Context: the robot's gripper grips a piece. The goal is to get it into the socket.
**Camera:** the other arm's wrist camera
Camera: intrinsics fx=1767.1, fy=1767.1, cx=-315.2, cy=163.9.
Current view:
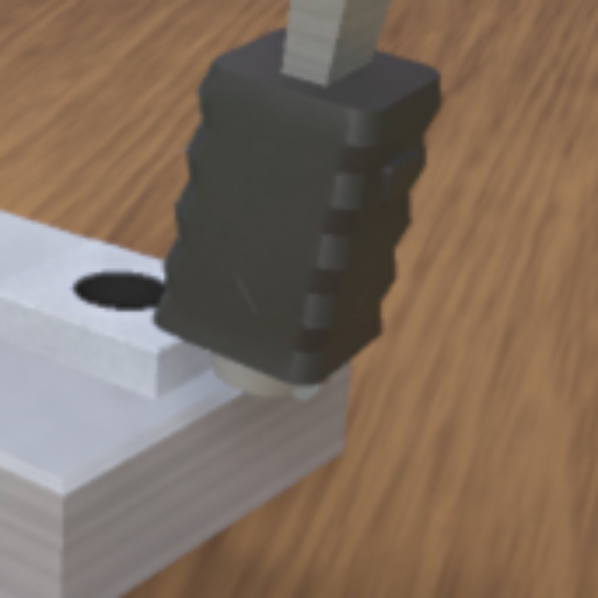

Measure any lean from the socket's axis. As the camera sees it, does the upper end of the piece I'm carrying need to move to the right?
No
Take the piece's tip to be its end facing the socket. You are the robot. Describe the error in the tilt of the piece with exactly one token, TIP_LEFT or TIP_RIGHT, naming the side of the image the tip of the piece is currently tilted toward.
TIP_LEFT
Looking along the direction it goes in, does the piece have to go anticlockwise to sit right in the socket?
No
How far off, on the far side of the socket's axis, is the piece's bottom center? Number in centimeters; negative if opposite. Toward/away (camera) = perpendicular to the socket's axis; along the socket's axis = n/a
-2.73
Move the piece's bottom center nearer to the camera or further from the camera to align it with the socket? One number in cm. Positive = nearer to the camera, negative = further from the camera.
-2.73
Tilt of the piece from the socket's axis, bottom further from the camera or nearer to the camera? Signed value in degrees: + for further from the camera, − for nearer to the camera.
2
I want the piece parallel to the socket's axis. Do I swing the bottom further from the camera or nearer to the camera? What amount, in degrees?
Nearer, 2°
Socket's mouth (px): (123, 290)
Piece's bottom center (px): (256, 374)
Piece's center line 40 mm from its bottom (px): (325, 73)
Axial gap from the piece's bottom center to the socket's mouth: 0.19 cm
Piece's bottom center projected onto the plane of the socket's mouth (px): (255, 388)
